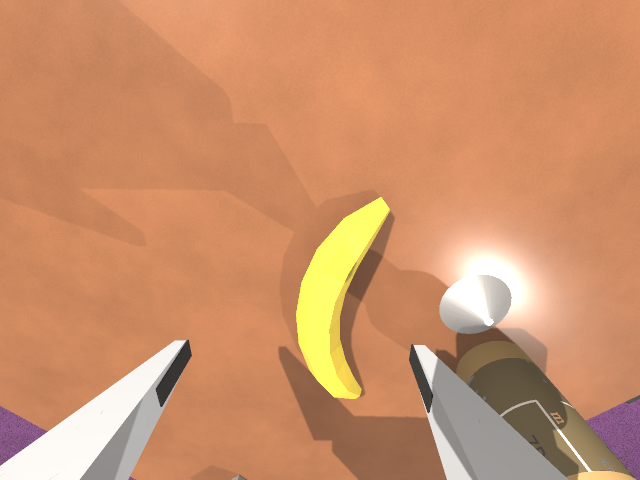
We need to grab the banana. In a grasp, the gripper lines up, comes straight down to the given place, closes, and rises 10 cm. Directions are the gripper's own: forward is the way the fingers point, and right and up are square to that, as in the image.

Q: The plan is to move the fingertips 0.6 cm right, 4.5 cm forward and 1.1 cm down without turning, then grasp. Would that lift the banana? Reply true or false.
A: true

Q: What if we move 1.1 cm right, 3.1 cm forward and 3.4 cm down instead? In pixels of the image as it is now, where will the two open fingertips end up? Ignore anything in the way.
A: (241, 356) and (407, 359)
